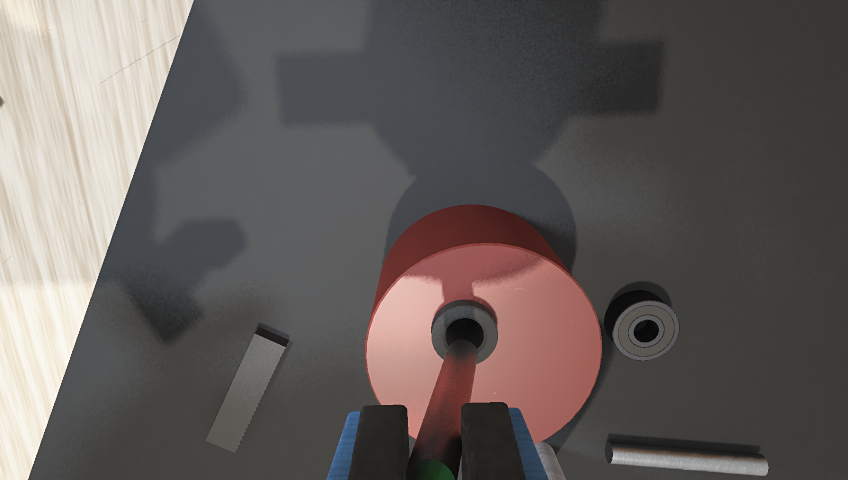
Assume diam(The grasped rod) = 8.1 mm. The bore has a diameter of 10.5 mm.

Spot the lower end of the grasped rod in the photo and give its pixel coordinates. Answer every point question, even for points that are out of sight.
(462, 354)
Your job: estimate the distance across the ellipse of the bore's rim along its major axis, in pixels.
39
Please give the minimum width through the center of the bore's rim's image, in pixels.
35
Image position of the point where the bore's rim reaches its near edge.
(462, 319)
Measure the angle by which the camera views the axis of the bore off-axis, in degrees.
27
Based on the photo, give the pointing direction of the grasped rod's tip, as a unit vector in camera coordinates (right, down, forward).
[0.16, -0.10, 0.98]
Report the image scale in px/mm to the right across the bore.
3.7
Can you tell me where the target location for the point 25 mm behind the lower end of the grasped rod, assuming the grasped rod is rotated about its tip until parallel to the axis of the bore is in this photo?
(470, 410)
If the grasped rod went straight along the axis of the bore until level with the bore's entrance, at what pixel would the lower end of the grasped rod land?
(461, 347)
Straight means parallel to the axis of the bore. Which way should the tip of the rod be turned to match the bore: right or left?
Left
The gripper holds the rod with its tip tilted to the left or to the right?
The tip is tilted to the right.
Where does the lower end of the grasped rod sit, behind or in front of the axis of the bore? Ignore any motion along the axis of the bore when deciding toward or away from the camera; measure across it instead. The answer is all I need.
behind
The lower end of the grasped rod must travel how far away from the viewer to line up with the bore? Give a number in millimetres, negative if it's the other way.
-2.9
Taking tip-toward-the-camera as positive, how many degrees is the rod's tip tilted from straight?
-11 degrees
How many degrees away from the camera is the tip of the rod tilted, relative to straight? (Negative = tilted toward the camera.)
11°
